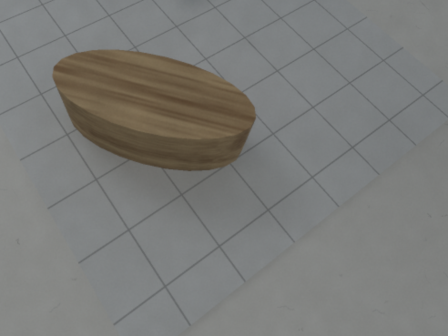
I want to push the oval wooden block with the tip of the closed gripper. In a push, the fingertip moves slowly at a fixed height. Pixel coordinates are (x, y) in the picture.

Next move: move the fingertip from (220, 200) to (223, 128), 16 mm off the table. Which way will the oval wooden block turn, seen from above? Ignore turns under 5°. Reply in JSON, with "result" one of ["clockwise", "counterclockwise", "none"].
{"result": "counterclockwise"}
